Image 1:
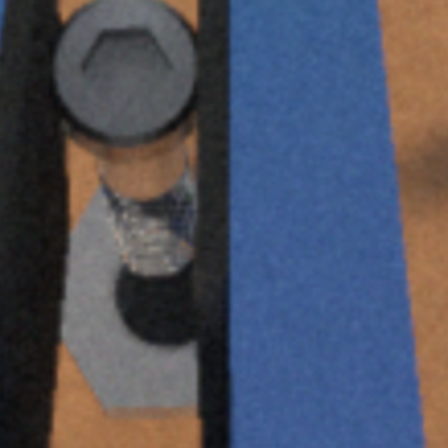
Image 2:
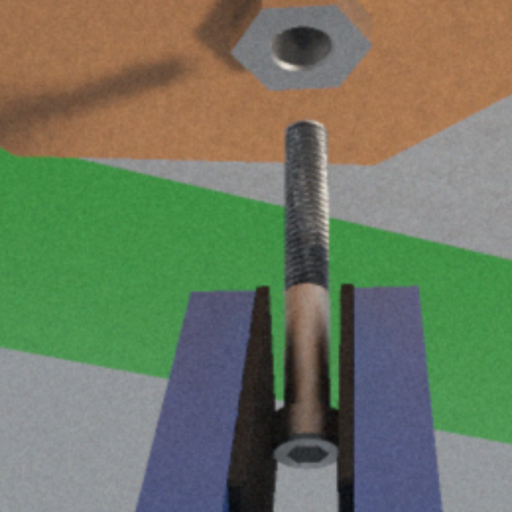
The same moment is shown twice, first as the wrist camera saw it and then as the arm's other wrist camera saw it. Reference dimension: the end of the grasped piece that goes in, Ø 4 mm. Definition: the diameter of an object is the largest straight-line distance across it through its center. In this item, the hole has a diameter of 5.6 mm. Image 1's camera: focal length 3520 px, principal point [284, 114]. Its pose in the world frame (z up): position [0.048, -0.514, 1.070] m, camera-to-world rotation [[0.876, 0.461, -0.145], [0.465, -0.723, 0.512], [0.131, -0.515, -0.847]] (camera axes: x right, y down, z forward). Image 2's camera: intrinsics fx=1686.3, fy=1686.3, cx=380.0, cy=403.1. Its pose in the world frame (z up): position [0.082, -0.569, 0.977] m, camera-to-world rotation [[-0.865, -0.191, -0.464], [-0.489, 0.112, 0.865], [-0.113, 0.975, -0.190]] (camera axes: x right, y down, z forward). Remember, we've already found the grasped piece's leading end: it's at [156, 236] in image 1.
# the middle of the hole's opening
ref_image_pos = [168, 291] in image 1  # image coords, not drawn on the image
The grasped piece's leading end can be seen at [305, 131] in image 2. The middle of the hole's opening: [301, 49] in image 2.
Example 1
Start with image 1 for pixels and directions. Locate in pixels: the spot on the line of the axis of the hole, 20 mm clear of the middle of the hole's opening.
[136, 210]
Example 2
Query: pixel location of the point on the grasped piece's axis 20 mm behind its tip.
[139, 142]
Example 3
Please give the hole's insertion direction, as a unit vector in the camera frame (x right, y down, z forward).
[0.04, 0.23, 0.97]
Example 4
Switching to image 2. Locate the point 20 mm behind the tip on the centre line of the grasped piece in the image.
[306, 319]
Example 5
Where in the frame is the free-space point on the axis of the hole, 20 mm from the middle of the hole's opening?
[311, 226]
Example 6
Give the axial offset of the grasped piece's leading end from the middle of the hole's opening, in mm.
8.9
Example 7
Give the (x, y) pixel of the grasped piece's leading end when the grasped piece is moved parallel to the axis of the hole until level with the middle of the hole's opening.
[301, 56]
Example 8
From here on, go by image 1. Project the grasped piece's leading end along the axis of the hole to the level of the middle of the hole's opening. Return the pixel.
[169, 271]
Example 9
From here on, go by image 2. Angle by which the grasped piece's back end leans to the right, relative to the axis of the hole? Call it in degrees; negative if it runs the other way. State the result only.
-2.3
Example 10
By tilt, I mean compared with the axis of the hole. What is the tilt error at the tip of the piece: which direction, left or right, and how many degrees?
Right, 2.3°
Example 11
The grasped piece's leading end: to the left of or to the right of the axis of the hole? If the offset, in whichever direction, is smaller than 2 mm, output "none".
none
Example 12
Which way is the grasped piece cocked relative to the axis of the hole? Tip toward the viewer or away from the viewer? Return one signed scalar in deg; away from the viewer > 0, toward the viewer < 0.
-0.1
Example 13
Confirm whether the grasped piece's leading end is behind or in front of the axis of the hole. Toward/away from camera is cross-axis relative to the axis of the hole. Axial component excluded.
behind
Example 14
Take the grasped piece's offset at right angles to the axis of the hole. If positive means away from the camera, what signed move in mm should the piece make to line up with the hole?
-1.0 mm
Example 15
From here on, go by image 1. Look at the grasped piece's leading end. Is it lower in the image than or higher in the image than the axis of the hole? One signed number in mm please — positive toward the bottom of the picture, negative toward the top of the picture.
-1.0
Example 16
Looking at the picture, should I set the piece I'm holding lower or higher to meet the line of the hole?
lower
